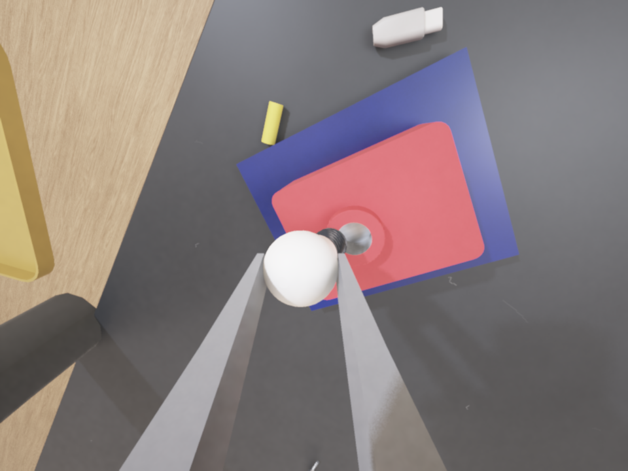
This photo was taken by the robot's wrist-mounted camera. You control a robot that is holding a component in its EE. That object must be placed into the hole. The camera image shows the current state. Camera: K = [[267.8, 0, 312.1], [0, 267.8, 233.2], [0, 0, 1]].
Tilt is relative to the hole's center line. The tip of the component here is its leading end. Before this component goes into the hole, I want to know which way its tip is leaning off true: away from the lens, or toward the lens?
Away from the lens
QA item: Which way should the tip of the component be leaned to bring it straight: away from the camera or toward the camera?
The tip should be leaned 3.9° toward the camera.
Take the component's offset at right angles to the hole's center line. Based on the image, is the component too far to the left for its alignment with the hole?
Yes
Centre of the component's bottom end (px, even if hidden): [331, 243]
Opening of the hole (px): [354, 239]
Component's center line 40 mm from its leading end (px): [295, 272]
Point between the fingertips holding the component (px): [301, 268]
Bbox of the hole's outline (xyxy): [336, 222, 372, 255]
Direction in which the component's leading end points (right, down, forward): [0.39, -0.23, 0.89]
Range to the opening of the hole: 14.0 cm
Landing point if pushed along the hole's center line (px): [333, 237]
